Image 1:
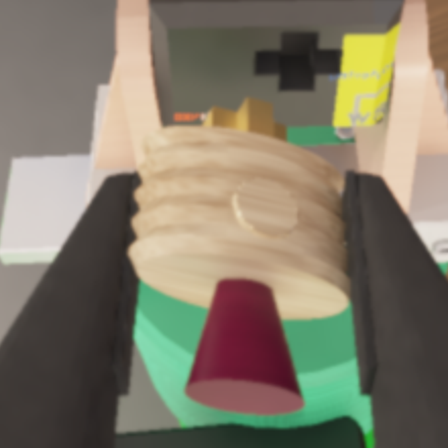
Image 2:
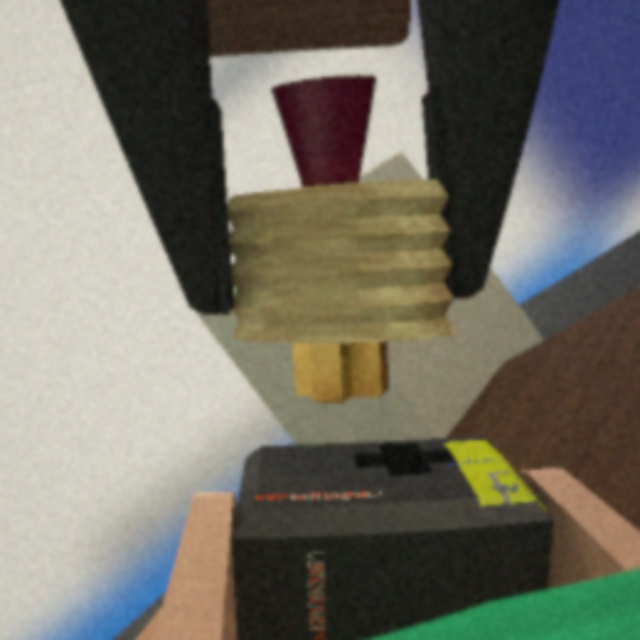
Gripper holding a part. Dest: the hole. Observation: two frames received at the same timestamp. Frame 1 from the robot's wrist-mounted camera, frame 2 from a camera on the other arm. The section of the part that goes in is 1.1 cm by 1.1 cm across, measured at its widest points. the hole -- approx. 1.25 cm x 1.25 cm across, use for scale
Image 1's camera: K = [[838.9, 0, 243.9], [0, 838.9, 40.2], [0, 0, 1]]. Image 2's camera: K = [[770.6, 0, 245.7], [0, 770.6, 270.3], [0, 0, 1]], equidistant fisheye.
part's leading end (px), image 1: (244, 123)
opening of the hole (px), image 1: (298, 62)
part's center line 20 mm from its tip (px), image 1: (245, 249)
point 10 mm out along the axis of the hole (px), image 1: (303, 117)
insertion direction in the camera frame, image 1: [-0.03, -0.72, 0.69]
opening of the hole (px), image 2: (404, 458)
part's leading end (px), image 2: (342, 393)
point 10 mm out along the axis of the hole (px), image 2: (404, 382)
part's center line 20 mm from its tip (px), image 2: (333, 230)
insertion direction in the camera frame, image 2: [0.04, 1.00, 0.08]
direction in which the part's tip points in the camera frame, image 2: [0.07, 1.00, 0.05]
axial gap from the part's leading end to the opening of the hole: 9 mm
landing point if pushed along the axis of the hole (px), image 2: (343, 465)
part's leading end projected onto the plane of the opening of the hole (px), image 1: (243, 72)

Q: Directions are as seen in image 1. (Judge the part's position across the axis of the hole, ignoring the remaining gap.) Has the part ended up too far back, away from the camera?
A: Yes

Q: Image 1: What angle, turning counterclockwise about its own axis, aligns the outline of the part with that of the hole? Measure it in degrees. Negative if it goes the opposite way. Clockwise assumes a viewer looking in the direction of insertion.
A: 22

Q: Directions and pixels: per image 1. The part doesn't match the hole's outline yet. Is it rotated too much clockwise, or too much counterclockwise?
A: It's rotated too much clockwise.

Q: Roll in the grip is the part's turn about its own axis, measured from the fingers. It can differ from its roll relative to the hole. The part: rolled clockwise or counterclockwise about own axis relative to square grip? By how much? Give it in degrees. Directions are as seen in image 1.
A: 22° clockwise

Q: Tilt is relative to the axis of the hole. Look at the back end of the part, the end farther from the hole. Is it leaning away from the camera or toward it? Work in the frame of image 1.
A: Toward it

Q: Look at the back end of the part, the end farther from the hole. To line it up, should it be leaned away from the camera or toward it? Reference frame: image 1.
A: Away

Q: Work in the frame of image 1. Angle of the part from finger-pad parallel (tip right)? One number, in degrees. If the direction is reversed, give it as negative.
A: 0

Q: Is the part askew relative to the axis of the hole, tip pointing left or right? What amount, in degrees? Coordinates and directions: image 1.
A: 1° right
